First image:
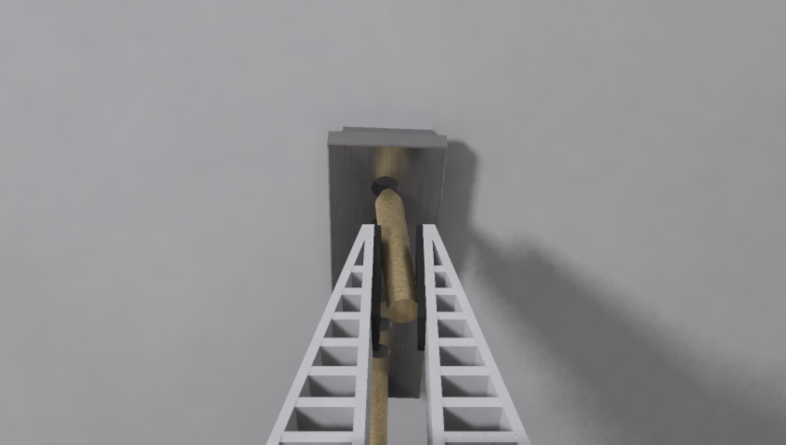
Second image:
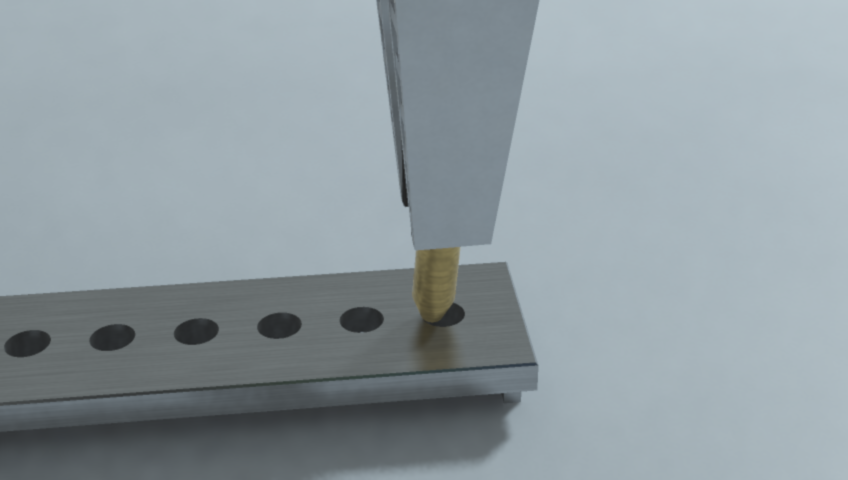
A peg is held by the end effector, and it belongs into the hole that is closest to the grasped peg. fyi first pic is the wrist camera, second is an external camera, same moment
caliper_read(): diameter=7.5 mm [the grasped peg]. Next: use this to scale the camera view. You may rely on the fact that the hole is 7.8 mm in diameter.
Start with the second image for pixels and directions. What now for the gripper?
Swing the peg's tail end 5° left and 4° away from the camera, pivoting on its tip. Move the peg 2 mm right and 1 mm away from the camera. Then guide it straight in.
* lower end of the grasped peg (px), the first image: x=387, y=194
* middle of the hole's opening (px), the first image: x=385, y=187
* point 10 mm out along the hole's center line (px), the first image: x=384, y=211
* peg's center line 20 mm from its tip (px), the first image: x=393, y=239
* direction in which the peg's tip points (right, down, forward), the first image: [-0.09, -0.61, 0.79]
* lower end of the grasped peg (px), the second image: x=431, y=315
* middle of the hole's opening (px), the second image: x=442, y=313
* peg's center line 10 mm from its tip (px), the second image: x=435, y=270
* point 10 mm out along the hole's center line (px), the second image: x=442, y=266
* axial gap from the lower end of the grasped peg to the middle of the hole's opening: 0 mm
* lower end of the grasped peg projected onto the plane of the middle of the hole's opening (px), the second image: x=431, y=317
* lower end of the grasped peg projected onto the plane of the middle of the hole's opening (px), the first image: x=387, y=193
